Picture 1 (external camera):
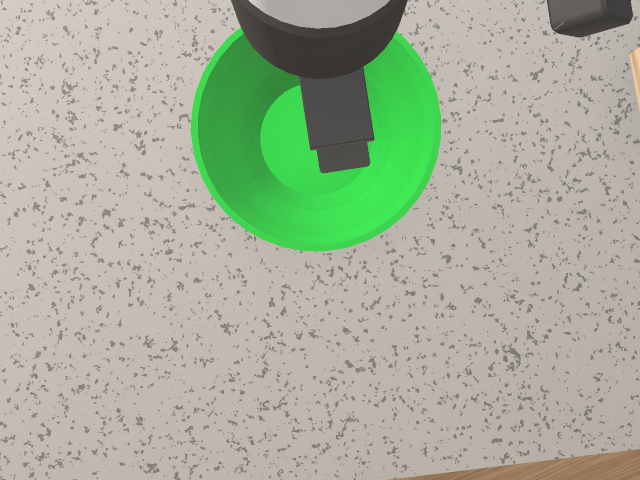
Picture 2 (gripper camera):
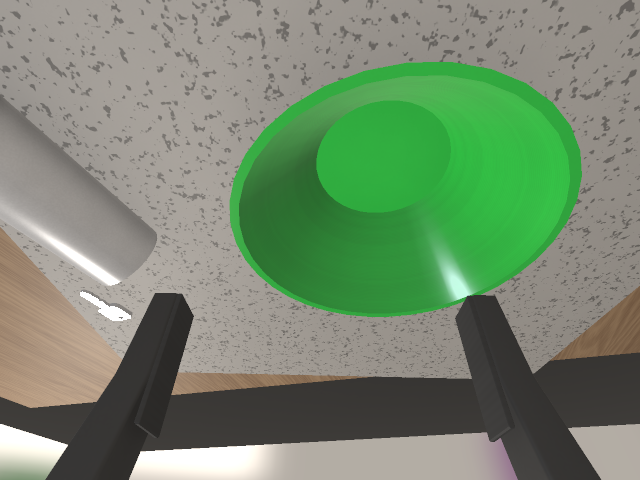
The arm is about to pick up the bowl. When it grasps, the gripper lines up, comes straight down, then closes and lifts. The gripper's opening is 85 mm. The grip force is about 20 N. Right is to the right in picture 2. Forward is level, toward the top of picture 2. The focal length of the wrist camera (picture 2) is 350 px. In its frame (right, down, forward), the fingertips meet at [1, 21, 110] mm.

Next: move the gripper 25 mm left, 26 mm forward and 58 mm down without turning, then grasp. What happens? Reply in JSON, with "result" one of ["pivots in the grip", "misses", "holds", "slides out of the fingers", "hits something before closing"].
{"result": "pivots in the grip"}

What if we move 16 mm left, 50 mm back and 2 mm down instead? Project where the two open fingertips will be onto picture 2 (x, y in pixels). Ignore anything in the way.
[185, 363] and [386, 365]

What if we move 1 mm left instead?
[185, 303] and [456, 305]

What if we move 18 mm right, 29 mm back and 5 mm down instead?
[259, 334] and [482, 335]

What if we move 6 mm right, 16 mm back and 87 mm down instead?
[254, 177] and [419, 177]

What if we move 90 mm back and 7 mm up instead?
[235, 416] and [409, 418]

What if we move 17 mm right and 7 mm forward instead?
[240, 292] and [526, 294]
